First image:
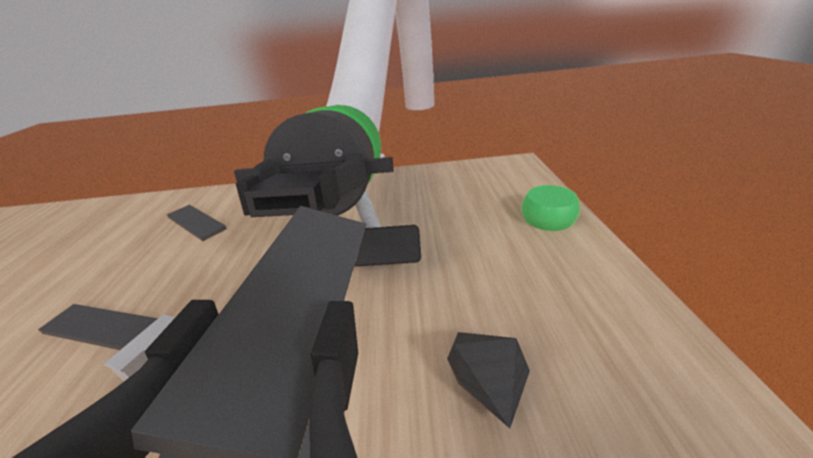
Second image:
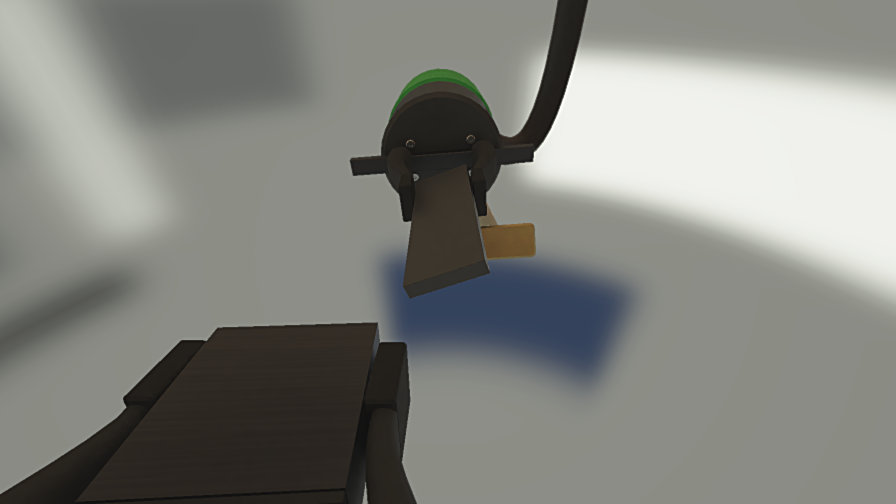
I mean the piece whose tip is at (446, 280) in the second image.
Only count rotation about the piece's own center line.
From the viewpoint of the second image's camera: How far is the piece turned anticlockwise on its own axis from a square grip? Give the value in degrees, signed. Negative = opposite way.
17
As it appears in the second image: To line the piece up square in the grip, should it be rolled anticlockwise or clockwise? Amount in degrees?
17° clockwise
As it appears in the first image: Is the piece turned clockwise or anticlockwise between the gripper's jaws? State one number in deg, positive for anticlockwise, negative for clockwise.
-17
